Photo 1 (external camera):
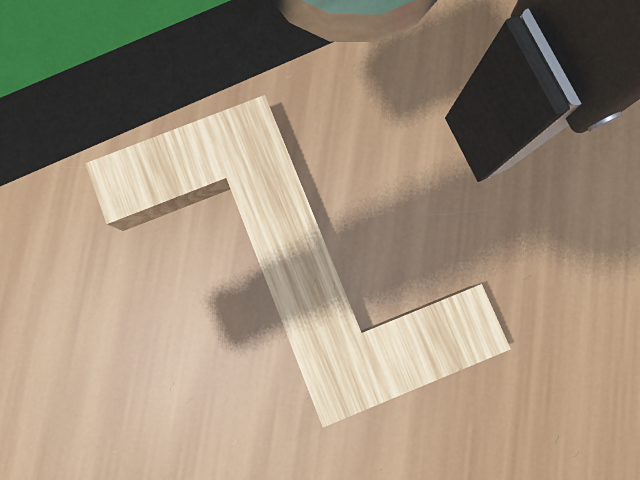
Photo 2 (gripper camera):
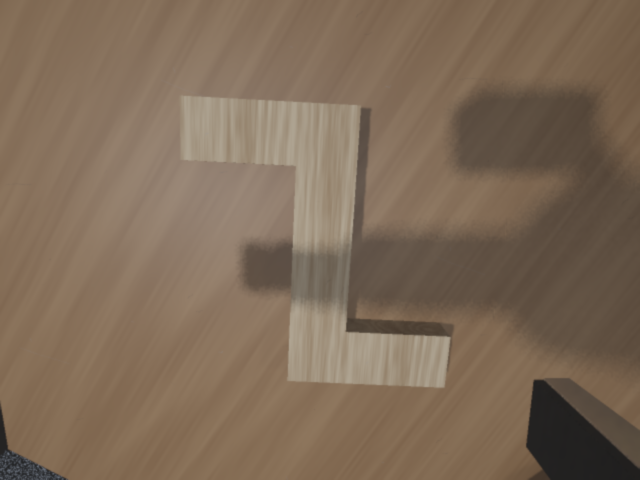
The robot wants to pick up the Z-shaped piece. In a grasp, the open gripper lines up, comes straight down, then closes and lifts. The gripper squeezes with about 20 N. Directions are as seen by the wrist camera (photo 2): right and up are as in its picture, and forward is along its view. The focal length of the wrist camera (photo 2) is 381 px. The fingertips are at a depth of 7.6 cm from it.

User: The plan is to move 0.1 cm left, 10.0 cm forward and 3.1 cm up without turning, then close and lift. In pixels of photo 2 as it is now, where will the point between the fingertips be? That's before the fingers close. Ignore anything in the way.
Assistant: (295, 247)

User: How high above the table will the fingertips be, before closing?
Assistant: 2.3 cm

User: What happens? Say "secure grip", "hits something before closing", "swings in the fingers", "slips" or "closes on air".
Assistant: closes on air
